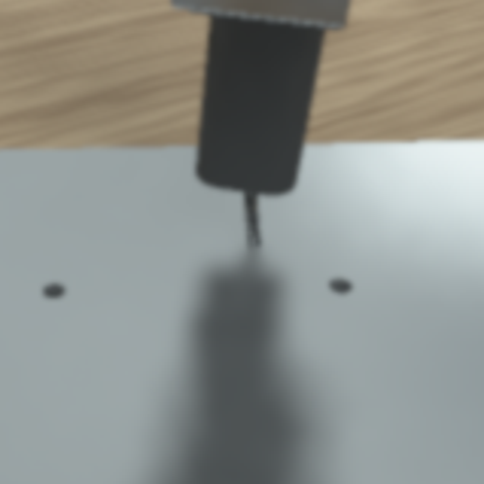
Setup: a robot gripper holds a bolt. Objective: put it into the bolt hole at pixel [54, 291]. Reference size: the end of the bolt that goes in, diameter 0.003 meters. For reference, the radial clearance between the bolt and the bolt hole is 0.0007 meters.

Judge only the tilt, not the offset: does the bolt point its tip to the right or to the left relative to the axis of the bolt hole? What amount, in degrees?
7 deg right
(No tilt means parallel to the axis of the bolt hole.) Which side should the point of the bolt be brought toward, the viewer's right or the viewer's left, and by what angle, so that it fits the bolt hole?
The viewer's left, 7°
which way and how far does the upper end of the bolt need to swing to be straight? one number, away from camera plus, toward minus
-16°
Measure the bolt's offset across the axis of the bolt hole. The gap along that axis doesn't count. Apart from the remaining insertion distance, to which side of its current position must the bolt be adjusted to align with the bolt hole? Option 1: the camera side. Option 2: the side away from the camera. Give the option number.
1
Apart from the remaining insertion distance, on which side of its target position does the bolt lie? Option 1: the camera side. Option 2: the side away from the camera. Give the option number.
2
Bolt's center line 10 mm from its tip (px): (250, 197)
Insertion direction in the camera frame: [0.02, 0.79, 0.62]
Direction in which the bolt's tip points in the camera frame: [0.13, 0.92, 0.37]
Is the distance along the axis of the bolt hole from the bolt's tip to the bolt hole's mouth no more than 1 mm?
Yes
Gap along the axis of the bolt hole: 1 mm
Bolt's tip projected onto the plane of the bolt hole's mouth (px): (254, 249)
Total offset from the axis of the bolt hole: 40 mm
